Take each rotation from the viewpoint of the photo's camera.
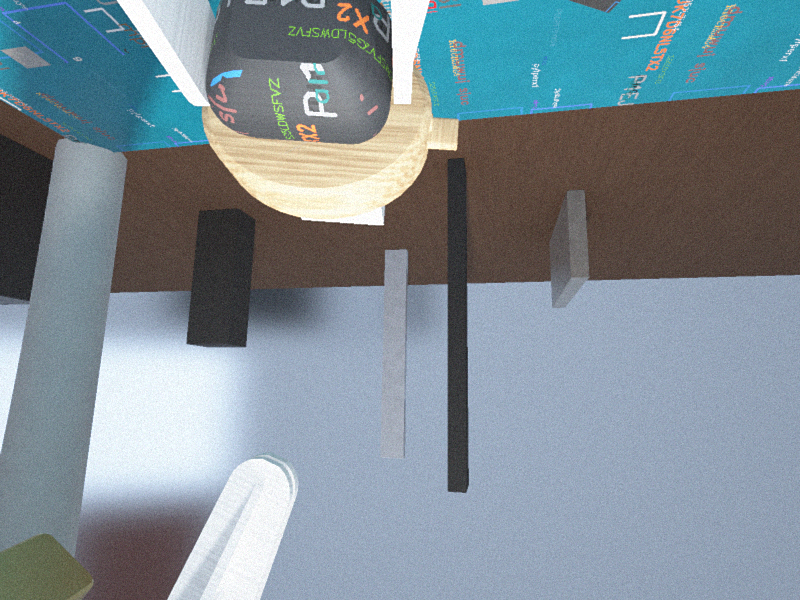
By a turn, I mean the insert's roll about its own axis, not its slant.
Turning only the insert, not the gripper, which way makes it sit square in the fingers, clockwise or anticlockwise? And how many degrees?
5.0 deg anticlockwise

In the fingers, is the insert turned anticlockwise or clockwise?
clockwise
